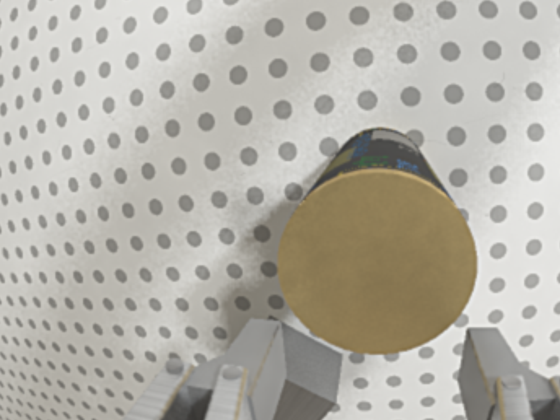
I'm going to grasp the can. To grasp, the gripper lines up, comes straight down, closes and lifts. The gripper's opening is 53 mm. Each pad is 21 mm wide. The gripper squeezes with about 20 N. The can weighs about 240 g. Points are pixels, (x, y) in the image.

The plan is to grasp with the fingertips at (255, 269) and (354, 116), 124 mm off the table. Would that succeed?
No.
